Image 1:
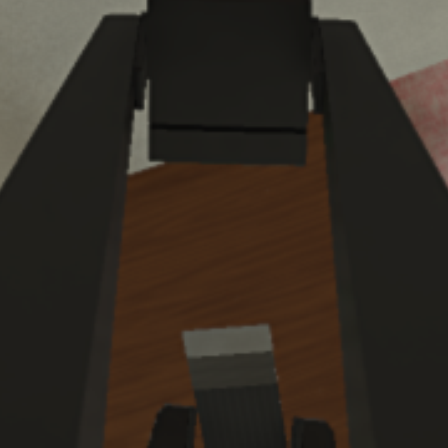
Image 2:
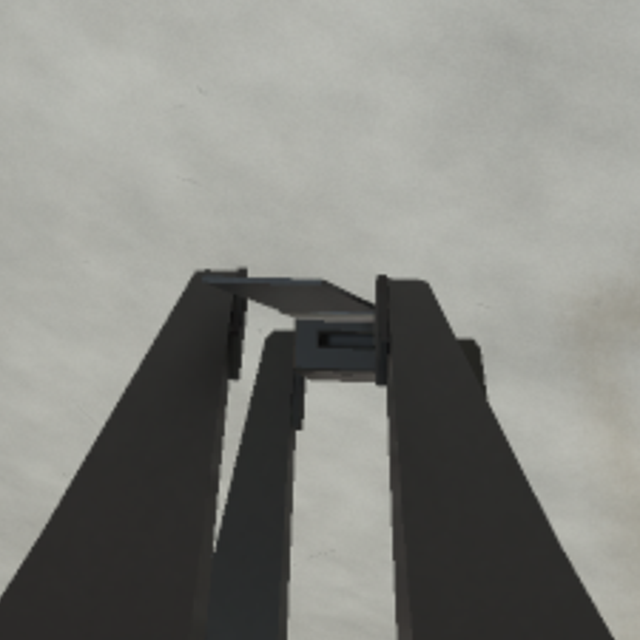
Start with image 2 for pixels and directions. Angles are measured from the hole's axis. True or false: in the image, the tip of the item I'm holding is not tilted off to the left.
True

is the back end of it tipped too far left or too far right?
left
